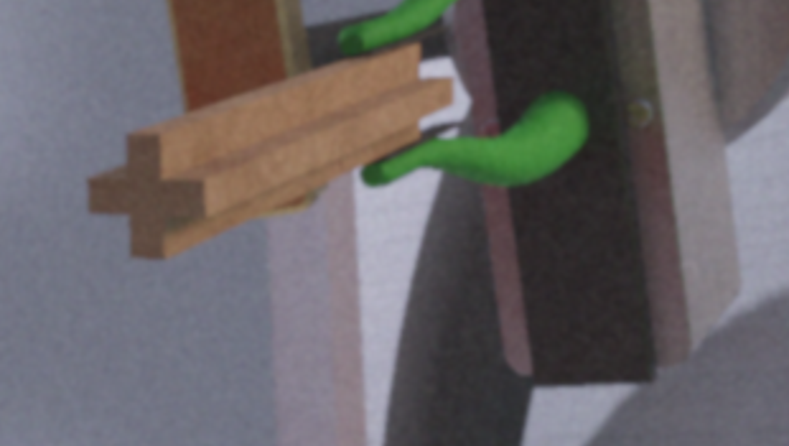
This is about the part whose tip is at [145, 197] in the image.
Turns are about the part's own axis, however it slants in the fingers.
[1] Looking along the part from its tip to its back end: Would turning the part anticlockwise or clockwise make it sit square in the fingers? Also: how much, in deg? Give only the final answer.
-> 8° anticlockwise
